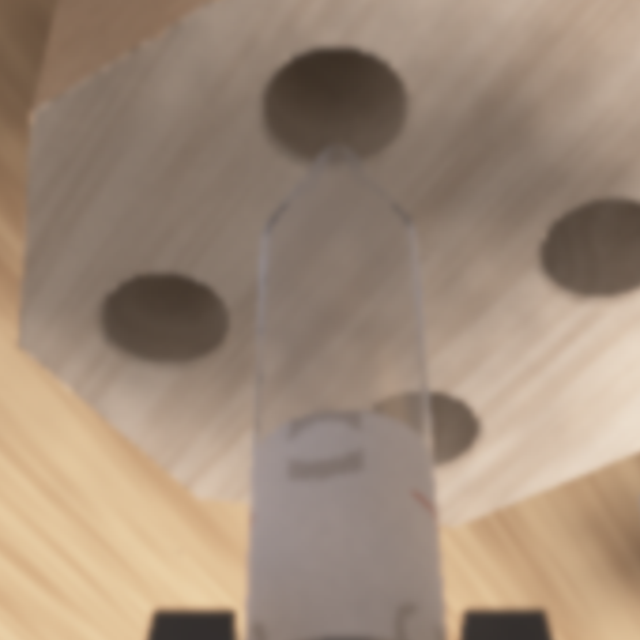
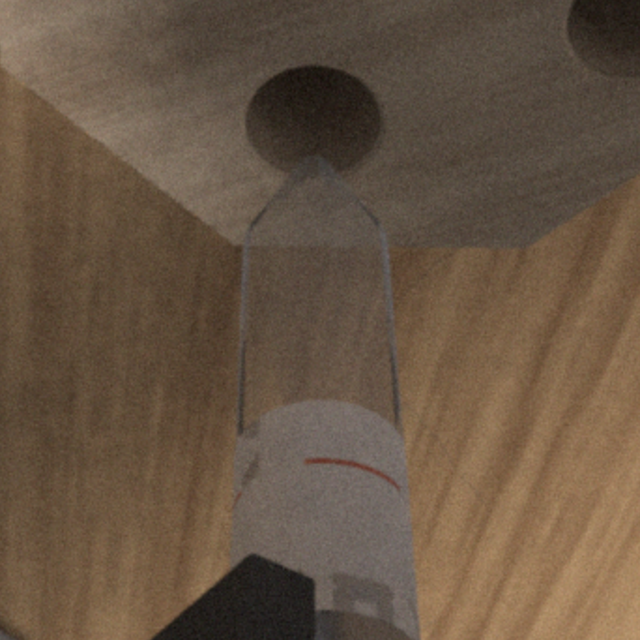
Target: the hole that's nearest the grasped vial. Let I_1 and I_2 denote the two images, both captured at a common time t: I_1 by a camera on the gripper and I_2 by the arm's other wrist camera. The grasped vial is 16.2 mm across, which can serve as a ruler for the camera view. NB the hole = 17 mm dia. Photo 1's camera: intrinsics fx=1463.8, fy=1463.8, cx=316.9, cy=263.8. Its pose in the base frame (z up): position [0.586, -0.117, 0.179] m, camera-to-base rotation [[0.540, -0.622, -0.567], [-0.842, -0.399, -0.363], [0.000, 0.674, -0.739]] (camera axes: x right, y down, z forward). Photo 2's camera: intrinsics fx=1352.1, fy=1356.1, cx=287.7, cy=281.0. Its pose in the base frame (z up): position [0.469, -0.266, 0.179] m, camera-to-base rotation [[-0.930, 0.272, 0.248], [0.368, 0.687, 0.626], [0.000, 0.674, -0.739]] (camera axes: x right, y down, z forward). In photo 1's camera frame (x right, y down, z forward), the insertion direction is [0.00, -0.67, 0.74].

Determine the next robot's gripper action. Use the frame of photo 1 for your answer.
It's lined up and straight, so push it straight in.
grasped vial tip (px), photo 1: x=337, y=159
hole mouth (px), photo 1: x=335, y=110
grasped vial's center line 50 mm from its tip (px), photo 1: x=343, y=519
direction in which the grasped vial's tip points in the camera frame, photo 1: [0.00, -0.67, 0.74]
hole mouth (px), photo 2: x=313, y=126
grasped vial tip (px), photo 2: x=313, y=169
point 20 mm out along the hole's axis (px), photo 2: x=315, y=230
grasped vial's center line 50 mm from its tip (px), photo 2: x=320, y=503
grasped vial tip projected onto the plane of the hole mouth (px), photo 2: x=312, y=125
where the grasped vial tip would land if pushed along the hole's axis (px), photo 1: x=336, y=111

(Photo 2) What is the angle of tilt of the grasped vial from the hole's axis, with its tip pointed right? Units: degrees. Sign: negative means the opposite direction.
0

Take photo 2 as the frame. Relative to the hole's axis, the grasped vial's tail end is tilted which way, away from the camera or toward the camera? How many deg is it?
0°
